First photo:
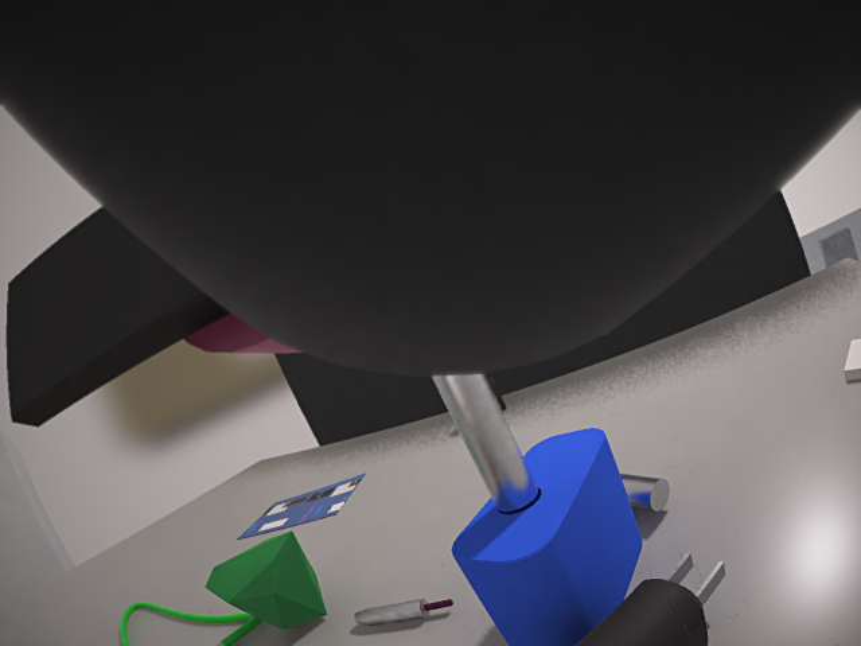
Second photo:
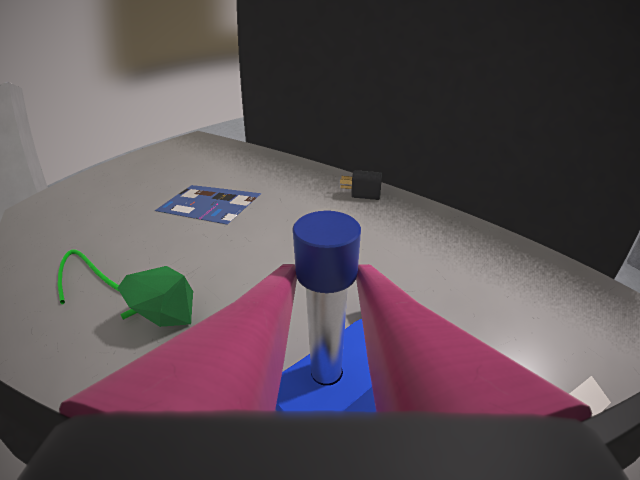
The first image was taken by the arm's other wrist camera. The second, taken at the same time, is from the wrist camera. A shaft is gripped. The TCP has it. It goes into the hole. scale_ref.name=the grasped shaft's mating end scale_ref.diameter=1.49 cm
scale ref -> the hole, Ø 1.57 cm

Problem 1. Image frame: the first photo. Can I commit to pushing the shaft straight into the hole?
Yes. It's lined up and straight, so slide it straight in.
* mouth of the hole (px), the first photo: (519, 500)
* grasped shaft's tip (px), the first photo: (517, 497)
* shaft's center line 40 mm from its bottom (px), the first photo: (466, 393)
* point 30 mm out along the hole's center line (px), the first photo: (482, 423)
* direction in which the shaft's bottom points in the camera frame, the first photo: [0.43, 0.90, 0.01]
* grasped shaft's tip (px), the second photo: (326, 370)
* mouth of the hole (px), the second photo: (326, 372)
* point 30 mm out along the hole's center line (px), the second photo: (327, 336)
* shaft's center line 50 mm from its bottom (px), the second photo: (326, 301)
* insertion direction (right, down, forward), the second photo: [0.01, 0.83, 0.56]
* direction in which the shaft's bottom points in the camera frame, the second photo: [0.01, 0.83, 0.56]
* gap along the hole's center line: 1 mm
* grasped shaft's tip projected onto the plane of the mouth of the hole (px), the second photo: (326, 371)
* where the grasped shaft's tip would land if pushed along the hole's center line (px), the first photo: (518, 500)
